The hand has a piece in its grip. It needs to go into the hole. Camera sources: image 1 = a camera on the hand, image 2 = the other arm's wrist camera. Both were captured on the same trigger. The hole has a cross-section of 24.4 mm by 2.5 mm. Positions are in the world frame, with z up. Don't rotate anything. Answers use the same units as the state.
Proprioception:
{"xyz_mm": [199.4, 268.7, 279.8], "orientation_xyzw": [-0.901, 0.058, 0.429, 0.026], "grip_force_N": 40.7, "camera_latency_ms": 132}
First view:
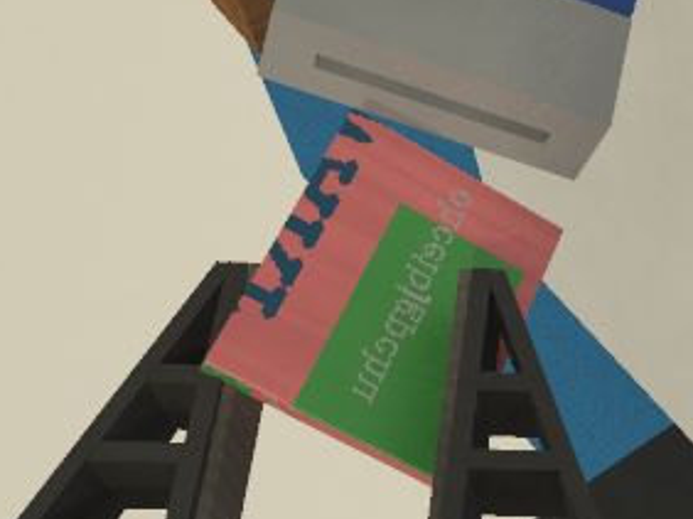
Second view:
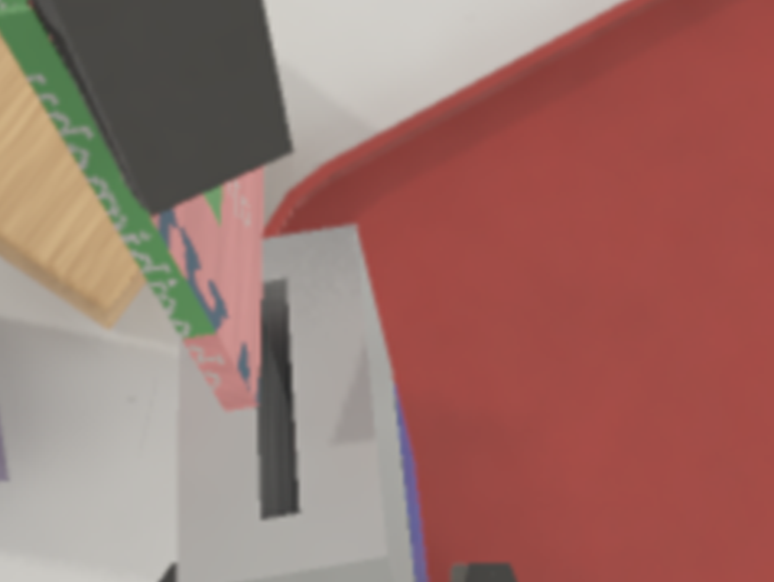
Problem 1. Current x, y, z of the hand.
[199.4, 268.7, 279.8]
